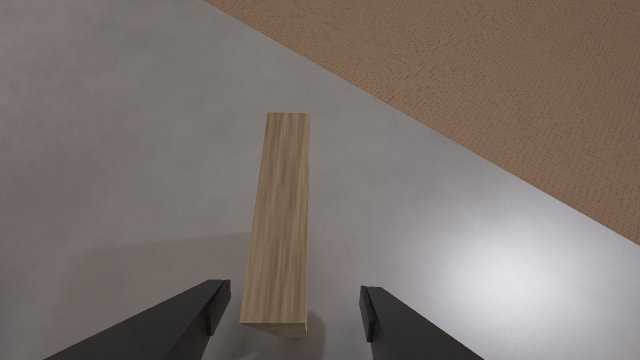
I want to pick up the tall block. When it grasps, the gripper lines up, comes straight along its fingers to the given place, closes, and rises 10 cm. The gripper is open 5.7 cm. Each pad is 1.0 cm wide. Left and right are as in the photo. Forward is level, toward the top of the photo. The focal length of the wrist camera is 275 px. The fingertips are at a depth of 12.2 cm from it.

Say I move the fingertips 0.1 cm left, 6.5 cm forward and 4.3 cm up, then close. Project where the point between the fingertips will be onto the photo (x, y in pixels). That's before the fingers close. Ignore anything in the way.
(297, 113)

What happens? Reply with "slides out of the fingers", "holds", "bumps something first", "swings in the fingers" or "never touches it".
holds

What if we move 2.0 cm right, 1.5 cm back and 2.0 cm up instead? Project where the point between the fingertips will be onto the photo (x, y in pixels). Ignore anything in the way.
(348, 326)

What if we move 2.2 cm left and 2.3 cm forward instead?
(251, 240)
